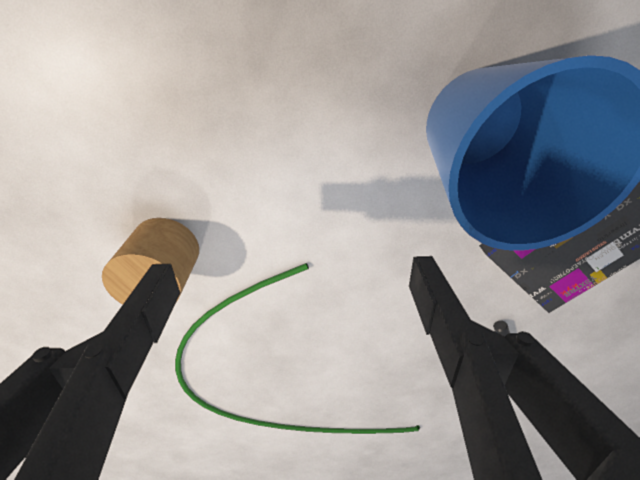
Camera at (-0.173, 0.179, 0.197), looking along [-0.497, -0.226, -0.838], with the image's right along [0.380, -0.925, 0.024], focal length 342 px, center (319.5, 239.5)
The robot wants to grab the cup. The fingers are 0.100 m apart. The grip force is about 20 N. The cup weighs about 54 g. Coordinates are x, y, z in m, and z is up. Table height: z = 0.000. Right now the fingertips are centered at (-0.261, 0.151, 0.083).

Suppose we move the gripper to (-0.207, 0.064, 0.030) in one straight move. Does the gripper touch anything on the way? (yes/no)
yes
